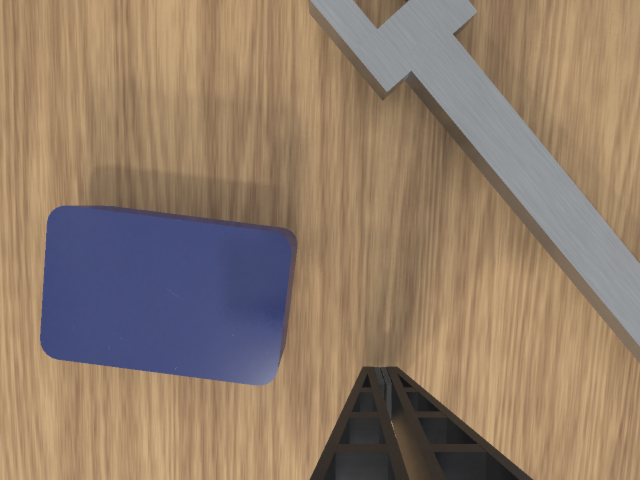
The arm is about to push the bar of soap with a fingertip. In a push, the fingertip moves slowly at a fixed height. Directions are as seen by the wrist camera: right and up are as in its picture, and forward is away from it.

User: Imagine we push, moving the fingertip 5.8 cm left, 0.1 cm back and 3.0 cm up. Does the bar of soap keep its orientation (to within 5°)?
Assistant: Yes.

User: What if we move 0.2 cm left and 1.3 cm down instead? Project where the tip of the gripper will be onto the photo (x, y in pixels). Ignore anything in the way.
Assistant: [375, 415]

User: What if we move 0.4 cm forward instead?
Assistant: [378, 380]
